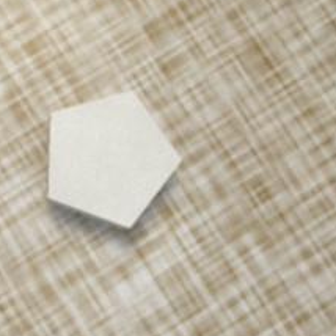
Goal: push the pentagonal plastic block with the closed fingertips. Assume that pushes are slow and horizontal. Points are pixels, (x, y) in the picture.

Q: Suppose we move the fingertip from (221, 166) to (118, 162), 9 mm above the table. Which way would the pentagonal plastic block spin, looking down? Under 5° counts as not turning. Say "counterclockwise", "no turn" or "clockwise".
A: no turn
